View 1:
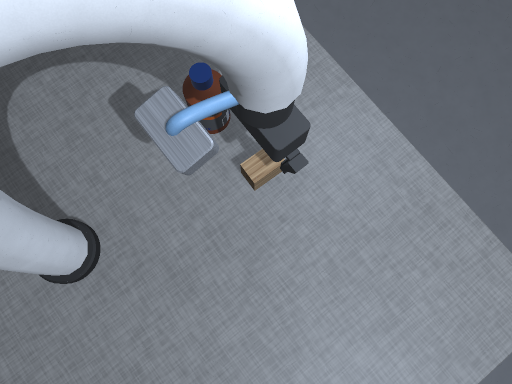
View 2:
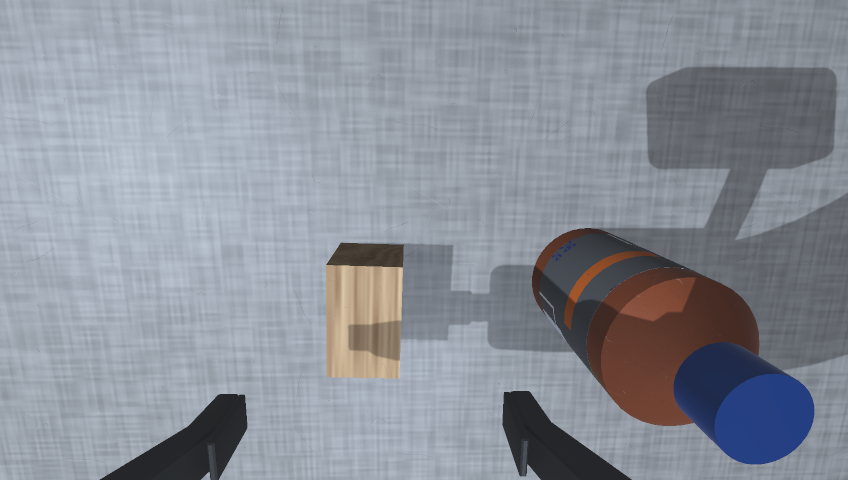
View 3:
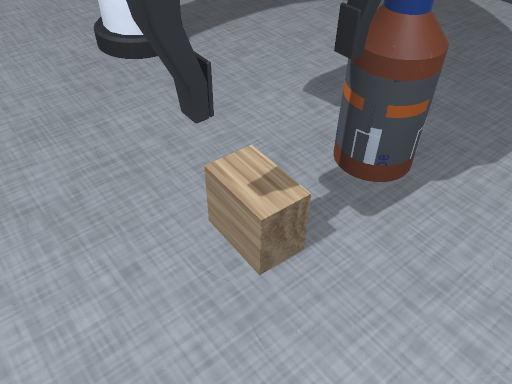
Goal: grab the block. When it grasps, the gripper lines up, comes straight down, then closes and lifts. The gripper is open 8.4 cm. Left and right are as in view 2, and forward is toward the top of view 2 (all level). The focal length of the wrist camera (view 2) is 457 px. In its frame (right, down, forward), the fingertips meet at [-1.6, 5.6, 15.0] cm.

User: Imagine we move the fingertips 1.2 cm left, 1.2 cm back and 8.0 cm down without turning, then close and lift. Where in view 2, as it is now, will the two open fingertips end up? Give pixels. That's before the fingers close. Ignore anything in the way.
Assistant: [279, 340] and [446, 339]

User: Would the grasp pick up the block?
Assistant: Yes

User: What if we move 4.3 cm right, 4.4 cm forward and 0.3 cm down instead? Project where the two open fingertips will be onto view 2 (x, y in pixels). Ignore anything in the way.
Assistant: [376, 276] and [637, 276]

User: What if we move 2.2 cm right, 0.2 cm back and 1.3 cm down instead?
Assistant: [321, 393] and [555, 390]

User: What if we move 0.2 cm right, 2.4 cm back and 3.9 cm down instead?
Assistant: [287, 409] and [486, 407]
